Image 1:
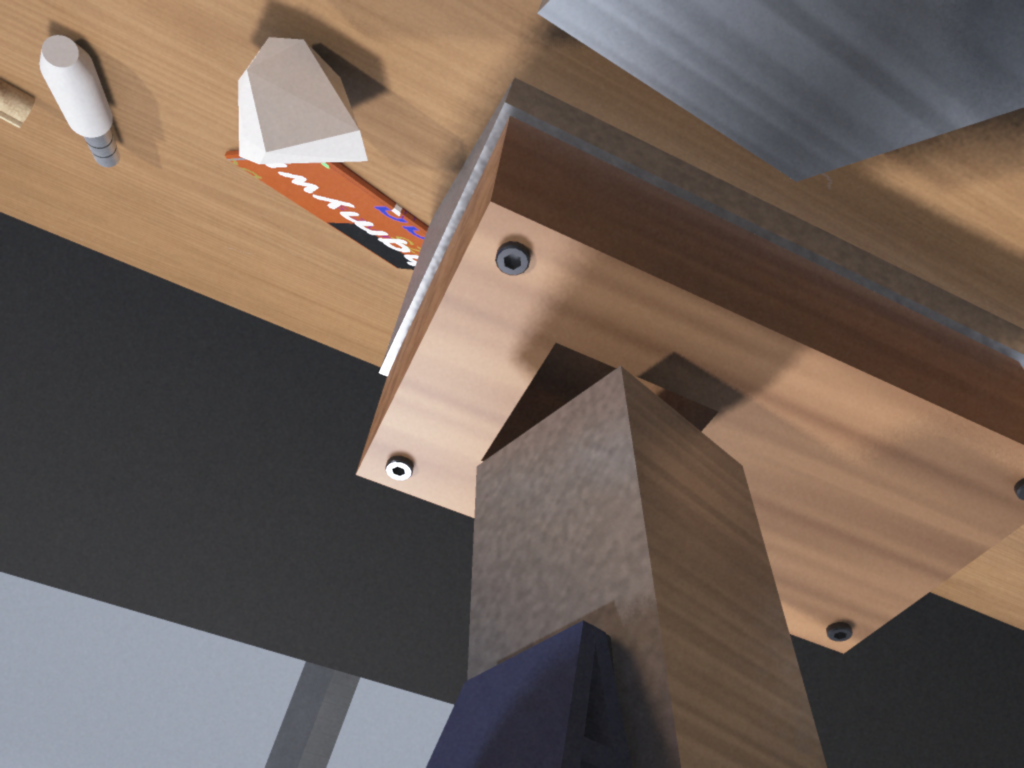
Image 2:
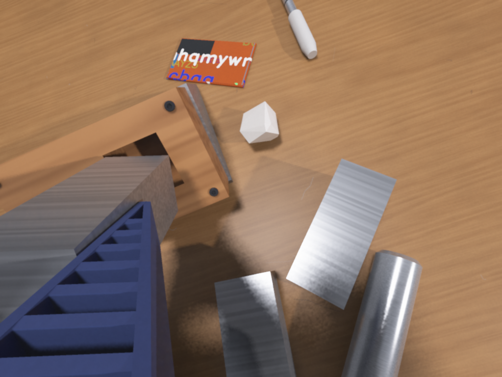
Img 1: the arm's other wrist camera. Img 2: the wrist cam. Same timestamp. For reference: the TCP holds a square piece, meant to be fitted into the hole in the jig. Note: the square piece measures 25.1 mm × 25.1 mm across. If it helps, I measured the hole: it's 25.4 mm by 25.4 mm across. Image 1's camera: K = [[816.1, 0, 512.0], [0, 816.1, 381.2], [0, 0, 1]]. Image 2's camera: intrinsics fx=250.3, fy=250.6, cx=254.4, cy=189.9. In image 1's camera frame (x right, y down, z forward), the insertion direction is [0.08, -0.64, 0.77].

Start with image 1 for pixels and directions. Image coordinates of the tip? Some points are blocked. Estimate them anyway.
[609, 466]

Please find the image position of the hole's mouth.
[594, 437]

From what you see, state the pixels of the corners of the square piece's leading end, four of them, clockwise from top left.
[476, 466], [620, 365], [742, 465], [600, 546]

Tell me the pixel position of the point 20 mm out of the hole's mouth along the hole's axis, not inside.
[593, 546]

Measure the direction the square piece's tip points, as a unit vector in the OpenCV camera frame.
[0.00, -0.67, 0.74]

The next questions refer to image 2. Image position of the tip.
[143, 185]

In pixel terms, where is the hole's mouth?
[145, 169]

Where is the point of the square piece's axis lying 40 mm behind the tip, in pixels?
[88, 242]

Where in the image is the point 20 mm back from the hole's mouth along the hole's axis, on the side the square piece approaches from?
[129, 186]

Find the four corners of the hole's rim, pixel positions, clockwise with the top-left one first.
[102, 155], [155, 132], [184, 183], [135, 204]

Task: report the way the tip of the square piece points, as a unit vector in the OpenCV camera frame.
[-0.03, -0.41, 0.91]

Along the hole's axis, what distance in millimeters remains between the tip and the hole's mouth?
9.3 mm

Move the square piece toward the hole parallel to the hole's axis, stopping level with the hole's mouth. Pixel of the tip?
[149, 177]

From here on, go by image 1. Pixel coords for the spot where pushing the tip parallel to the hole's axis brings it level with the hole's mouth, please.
[609, 419]

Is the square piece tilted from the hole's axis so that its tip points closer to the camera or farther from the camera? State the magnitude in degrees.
Closer, 3°

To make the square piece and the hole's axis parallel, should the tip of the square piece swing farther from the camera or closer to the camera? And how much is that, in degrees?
Farther, 3°

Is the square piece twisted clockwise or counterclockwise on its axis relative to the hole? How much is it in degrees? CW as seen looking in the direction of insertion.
Clockwise, 20°

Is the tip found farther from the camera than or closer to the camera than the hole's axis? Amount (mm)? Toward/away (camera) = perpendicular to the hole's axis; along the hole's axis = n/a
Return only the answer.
Closer, 3.5 mm

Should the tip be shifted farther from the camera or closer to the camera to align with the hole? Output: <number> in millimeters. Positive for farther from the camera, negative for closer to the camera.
3.5

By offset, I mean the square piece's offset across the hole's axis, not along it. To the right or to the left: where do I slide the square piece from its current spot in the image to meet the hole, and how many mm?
To the left, 2.1 mm

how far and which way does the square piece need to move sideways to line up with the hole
2.1 mm left

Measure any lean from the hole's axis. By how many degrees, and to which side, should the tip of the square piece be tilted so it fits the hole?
5° to the right
